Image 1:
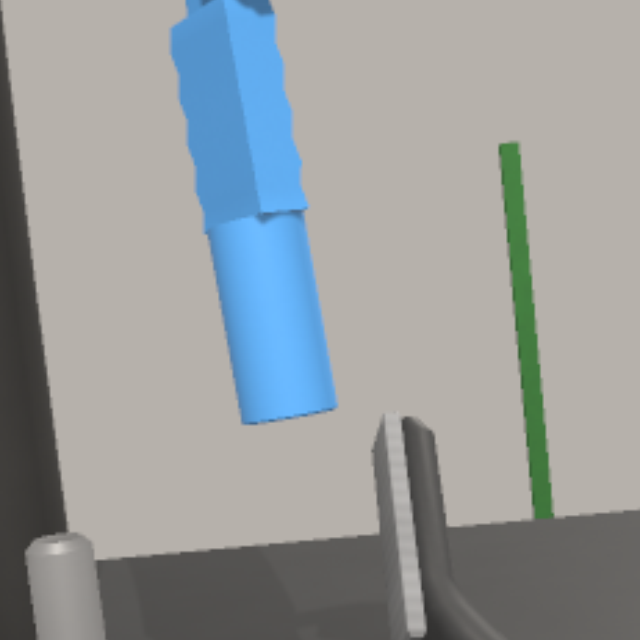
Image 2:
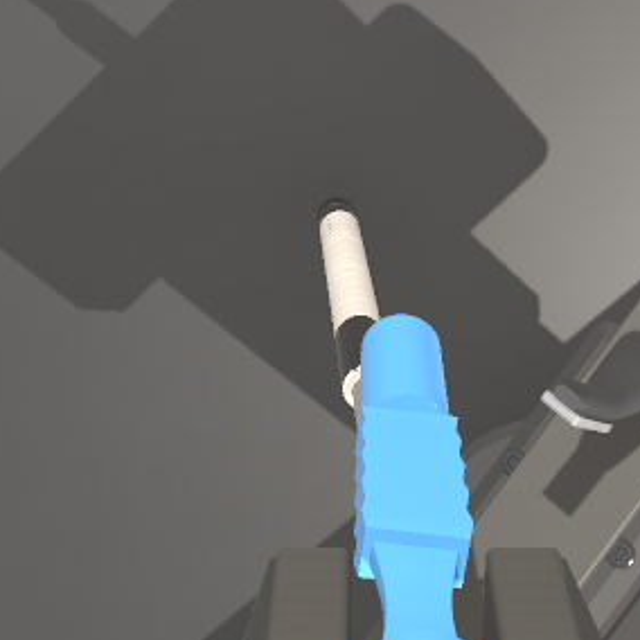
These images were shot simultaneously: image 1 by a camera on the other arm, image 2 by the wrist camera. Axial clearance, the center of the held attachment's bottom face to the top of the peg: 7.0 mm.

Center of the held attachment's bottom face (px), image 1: [290, 417]
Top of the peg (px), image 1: [57, 538]
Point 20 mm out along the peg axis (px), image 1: [29, 340]
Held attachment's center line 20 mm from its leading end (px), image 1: [259, 248]
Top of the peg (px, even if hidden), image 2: [394, 526]
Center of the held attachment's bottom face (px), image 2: [400, 349]
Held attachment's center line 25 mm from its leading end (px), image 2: [406, 443]
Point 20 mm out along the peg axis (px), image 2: [410, 611]
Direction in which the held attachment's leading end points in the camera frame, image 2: [0.00, -0.29, 0.96]
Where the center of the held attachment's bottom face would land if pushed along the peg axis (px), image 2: [395, 328]
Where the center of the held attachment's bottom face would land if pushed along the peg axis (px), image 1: [296, 475]
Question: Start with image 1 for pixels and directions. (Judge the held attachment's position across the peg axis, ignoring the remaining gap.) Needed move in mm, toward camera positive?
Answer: 21.8 mm
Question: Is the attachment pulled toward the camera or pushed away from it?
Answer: pushed
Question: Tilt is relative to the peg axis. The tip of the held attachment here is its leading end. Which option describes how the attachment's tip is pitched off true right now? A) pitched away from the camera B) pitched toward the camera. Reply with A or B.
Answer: B
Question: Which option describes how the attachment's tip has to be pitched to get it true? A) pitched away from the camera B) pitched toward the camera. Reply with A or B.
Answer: A
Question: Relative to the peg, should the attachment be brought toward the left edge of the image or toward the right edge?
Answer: It should be brought toward the left edge.
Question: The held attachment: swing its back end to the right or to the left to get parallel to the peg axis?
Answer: Right
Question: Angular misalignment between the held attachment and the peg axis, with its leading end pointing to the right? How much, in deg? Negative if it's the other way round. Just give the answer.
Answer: +3
